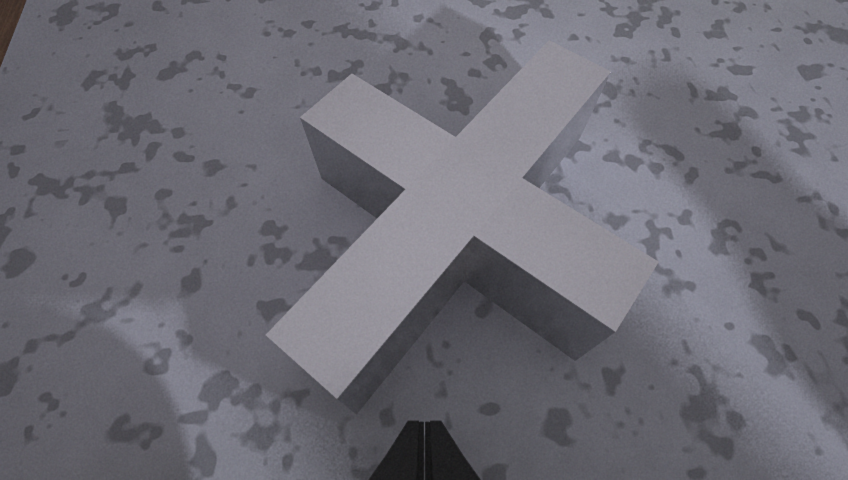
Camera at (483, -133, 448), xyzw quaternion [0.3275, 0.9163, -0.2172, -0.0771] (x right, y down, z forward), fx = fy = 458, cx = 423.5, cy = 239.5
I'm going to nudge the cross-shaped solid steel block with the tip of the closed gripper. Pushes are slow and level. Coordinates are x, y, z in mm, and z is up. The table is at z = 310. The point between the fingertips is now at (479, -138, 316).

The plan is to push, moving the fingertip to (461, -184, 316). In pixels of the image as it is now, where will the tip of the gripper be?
(374, 277)

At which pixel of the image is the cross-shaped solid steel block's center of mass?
(460, 212)

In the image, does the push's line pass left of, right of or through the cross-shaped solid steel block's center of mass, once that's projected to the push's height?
Left of it

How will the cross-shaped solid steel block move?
It slides, and turns clockwise by about 25° (seen from above).

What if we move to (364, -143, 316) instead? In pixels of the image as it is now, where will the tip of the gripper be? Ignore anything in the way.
(677, 194)
